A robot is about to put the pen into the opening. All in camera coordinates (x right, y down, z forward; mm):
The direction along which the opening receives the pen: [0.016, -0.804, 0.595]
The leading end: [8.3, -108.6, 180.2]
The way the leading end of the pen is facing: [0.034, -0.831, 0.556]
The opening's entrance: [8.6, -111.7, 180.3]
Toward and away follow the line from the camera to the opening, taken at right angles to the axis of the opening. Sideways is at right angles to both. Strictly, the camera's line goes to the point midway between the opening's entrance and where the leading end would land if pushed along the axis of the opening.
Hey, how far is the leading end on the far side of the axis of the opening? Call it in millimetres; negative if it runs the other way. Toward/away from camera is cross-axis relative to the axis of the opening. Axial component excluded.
1.7
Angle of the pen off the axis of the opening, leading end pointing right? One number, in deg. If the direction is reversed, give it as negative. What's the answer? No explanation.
1
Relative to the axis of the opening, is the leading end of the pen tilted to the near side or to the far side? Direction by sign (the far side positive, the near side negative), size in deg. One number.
-3
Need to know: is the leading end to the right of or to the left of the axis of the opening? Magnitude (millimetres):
0.3 mm left
